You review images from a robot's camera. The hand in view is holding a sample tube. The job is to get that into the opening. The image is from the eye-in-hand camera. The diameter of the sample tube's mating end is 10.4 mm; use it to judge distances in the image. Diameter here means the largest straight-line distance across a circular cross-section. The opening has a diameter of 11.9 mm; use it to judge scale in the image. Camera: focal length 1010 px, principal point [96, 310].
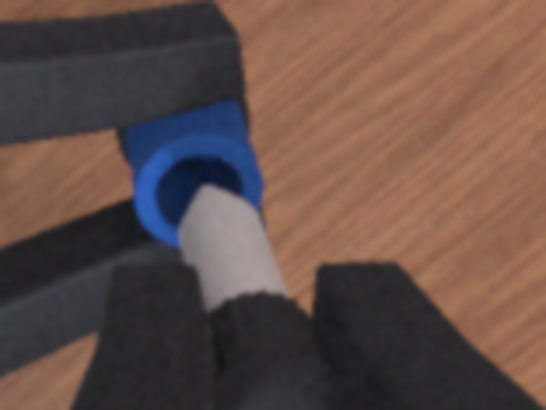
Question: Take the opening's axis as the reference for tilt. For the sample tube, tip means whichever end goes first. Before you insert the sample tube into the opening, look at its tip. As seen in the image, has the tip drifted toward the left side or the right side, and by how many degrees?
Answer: The left side, 2 degrees

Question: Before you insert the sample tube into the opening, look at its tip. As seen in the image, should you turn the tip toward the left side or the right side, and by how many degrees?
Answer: The right side, 2 degrees

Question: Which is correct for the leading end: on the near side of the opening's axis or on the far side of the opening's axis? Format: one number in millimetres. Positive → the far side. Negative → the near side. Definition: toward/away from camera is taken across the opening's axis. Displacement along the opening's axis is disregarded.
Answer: -1.0

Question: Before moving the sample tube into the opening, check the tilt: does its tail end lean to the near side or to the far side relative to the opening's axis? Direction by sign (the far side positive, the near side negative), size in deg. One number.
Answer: 1

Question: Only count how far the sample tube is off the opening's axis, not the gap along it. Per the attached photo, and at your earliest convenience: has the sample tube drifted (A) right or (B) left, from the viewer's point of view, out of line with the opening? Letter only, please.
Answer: A

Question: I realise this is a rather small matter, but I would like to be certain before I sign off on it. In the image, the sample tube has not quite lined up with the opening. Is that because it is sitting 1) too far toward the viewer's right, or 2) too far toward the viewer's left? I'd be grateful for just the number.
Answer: 1
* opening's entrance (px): [199, 195]
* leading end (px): [207, 193]
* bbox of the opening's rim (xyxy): [156, 156, 242, 232]
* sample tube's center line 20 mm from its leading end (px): [234, 279]
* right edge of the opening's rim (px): [242, 184]
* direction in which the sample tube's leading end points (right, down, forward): [-0.07, -0.60, 0.80]
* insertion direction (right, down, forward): [-0.04, -0.59, 0.81]
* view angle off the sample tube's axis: 32°
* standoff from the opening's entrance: 1.9 mm
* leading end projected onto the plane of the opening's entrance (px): [205, 187]
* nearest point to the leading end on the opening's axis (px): [201, 202]
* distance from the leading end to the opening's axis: 1.5 mm
